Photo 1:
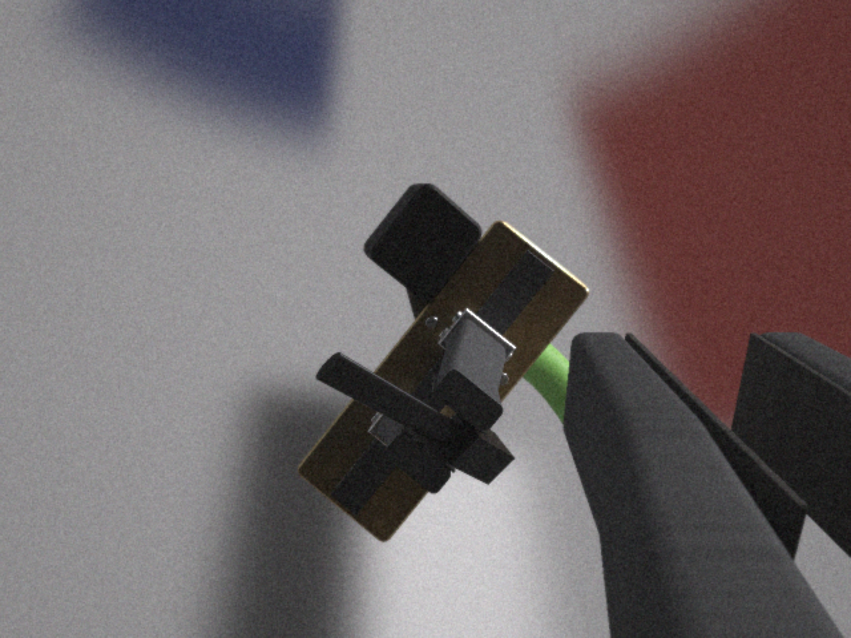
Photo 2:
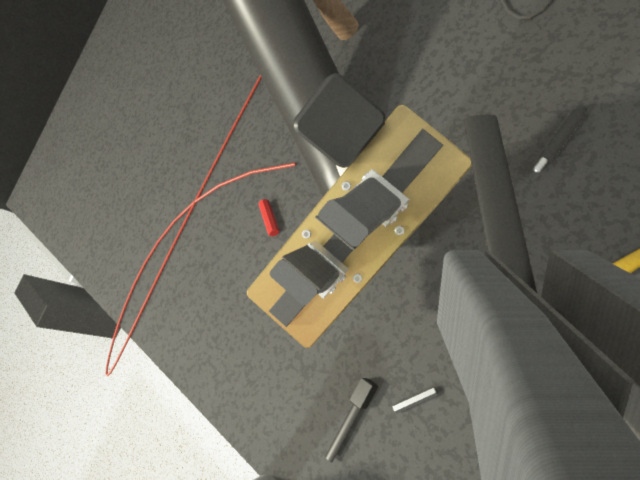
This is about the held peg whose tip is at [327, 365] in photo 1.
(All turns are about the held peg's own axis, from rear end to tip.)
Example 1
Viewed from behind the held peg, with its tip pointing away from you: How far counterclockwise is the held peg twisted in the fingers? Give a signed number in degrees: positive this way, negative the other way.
7

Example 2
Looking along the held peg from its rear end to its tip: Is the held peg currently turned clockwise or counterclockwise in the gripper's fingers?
counterclockwise
